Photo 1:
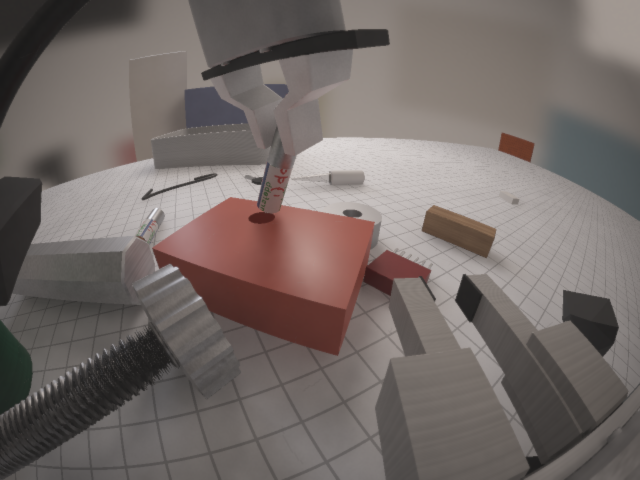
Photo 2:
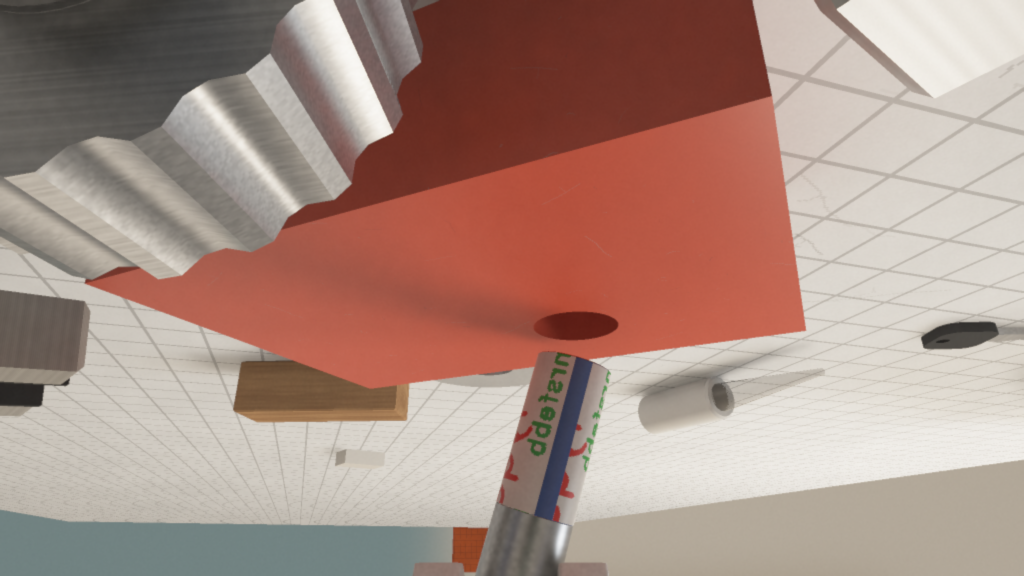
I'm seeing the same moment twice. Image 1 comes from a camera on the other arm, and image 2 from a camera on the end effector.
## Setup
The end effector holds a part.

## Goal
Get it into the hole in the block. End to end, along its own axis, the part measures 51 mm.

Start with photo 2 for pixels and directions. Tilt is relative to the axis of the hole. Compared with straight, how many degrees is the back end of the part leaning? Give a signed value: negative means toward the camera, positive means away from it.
+5°
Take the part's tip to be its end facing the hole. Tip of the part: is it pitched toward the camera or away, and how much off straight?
Toward, 5°
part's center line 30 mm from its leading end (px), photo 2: [531, 523]
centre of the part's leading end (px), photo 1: [268, 206]
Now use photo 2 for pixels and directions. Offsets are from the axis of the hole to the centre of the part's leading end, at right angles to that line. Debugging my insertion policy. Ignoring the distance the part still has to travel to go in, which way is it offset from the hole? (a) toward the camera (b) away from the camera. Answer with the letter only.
b
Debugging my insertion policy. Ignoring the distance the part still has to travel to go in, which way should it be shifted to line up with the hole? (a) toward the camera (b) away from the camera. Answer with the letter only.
a
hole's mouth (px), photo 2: [575, 326]
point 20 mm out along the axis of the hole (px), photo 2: [580, 435]
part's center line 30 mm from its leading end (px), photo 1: [281, 160]
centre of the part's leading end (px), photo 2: [574, 362]
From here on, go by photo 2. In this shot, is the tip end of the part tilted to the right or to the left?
It's tilted to the right.
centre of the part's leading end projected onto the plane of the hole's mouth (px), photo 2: [573, 336]
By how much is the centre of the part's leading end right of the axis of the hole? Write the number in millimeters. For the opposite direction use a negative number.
0
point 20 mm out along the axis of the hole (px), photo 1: [259, 184]
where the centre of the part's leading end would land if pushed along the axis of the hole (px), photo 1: [268, 214]
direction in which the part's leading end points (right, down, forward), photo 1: [-0.32, 0.75, 0.58]
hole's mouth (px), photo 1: [261, 217]
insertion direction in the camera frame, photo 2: [0.00, -0.92, 0.40]
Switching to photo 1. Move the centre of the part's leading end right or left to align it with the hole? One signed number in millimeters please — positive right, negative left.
-4
